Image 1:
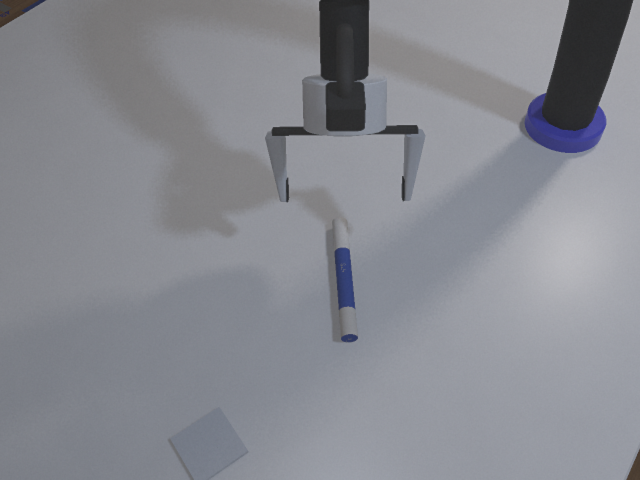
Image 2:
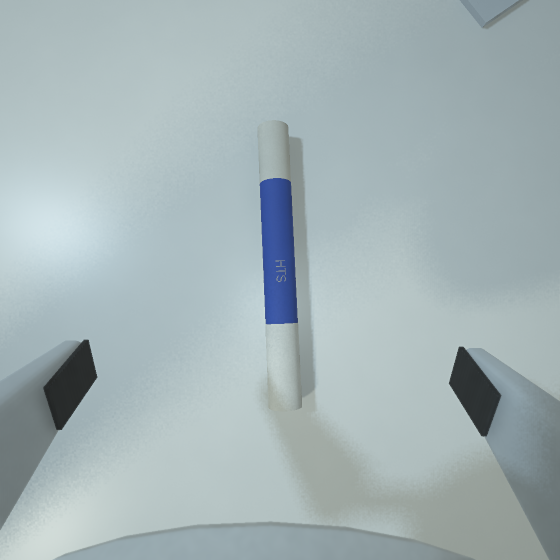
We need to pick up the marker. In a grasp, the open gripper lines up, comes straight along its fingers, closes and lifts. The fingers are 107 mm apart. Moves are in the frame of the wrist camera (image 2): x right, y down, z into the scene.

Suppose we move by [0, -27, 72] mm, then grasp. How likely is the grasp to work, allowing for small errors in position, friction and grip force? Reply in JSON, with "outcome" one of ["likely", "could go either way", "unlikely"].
{"outcome": "likely"}
